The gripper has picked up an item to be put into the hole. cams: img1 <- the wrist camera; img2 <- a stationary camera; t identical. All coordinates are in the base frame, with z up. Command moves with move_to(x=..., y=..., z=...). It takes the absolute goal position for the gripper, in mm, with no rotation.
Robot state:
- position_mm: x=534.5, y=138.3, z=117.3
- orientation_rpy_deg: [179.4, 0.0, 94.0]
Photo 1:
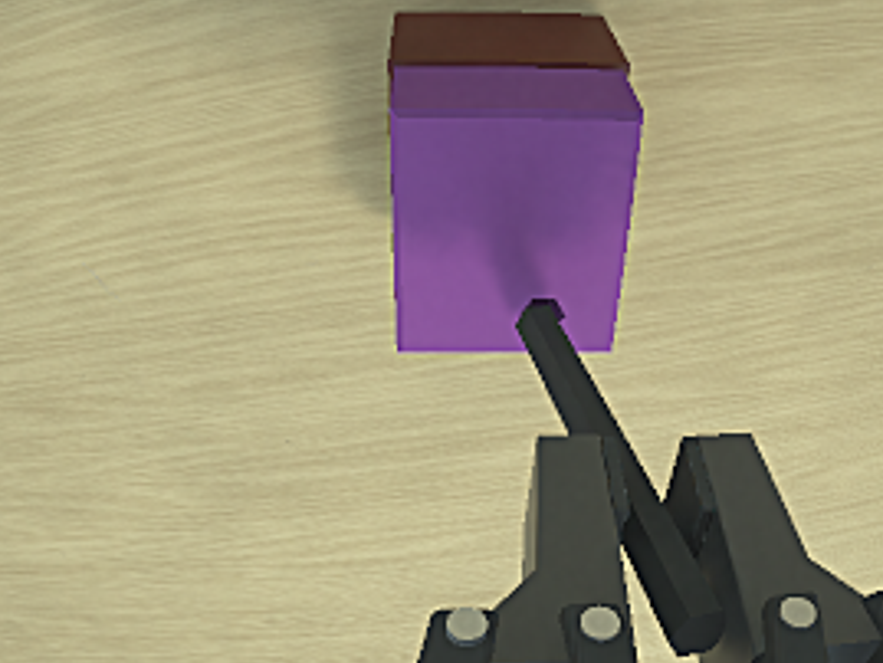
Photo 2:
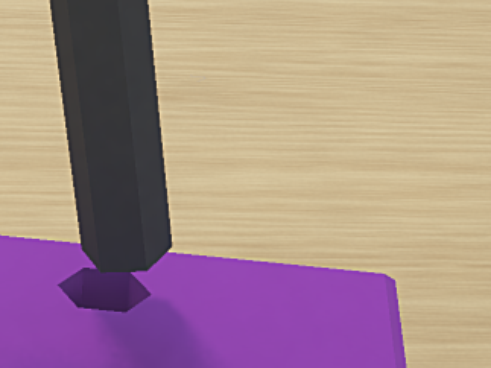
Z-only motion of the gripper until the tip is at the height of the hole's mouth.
move_to(x=534.5, y=138.3, z=110.6)
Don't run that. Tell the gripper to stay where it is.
move_to(x=534.5, y=138.3, z=117.3)
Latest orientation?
[179.4, 0.0, 94.0]
